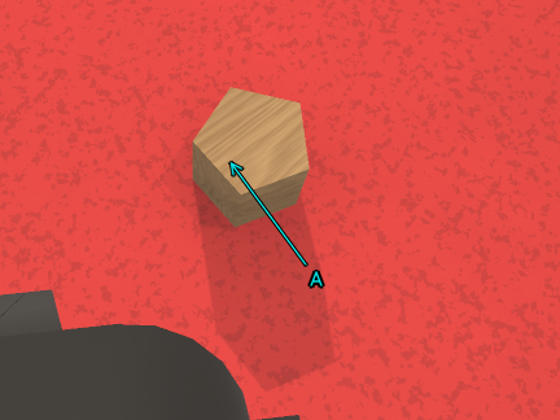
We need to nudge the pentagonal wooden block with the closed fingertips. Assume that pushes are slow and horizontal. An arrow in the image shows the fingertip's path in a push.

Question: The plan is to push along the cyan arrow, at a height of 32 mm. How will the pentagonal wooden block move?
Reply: It slides, and turns clockwise by about 30° (seen from above).
